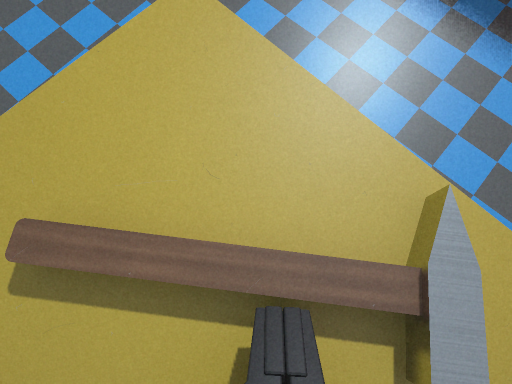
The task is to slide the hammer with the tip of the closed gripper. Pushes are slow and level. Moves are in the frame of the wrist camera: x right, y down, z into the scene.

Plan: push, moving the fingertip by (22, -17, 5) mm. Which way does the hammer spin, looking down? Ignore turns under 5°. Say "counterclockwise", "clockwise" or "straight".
clockwise

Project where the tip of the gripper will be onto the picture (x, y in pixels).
(333, 280)
